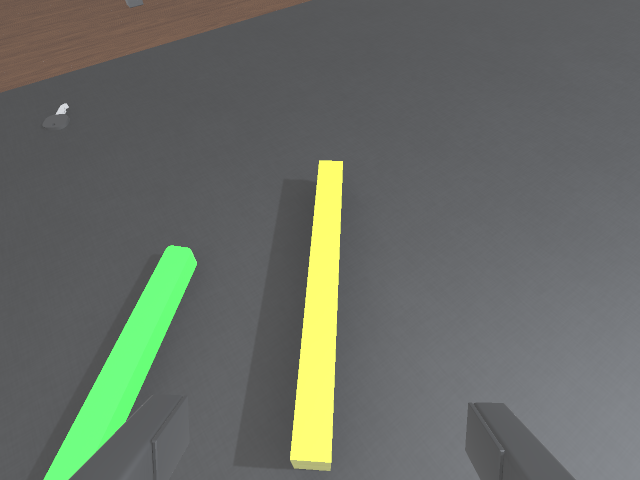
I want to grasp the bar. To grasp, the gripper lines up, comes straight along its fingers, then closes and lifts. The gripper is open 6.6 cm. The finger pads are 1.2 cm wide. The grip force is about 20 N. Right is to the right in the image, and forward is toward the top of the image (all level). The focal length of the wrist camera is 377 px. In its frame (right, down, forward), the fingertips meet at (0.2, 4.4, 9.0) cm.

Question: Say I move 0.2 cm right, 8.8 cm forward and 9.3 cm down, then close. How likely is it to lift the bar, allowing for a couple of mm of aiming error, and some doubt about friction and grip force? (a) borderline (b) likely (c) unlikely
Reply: a
